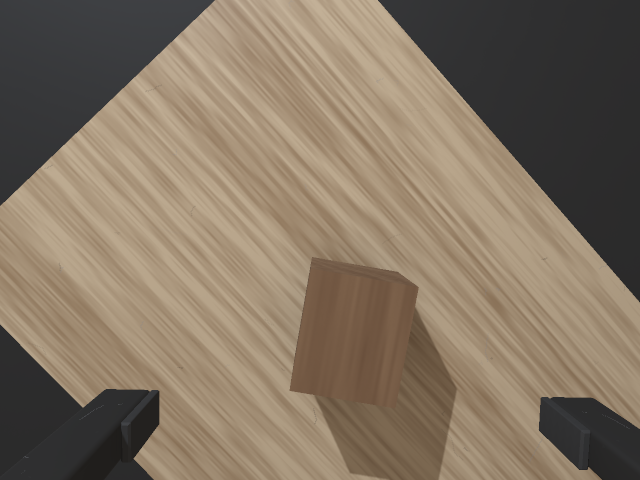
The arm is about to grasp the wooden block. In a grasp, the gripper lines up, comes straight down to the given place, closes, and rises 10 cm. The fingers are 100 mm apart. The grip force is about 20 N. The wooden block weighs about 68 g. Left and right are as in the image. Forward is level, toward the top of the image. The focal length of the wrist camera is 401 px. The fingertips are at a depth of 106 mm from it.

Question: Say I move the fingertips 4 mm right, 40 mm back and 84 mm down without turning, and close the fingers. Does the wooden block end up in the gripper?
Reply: No
